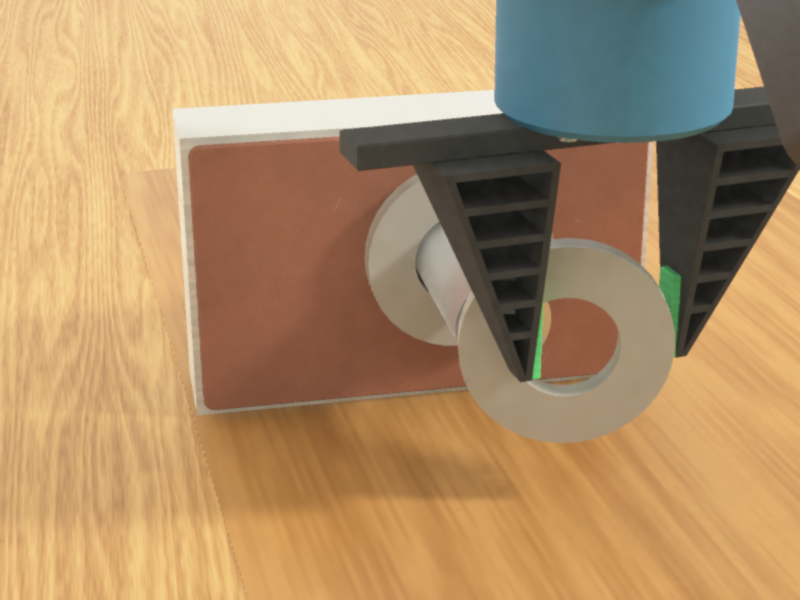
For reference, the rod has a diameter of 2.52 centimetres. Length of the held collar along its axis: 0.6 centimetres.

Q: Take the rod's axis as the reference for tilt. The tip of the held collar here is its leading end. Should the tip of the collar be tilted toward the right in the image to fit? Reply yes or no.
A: no
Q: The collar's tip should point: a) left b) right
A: a
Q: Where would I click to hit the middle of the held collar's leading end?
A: (564, 337)
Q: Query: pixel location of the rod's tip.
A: (503, 323)
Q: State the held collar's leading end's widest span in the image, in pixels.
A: 214 px
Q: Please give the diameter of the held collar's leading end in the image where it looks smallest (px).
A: 191 px
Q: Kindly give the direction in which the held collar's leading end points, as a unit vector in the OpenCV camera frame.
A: [0.00, -0.40, 0.92]
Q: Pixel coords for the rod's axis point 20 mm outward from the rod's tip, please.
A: (524, 357)
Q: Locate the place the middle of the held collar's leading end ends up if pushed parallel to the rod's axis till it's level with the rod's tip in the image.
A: (554, 323)
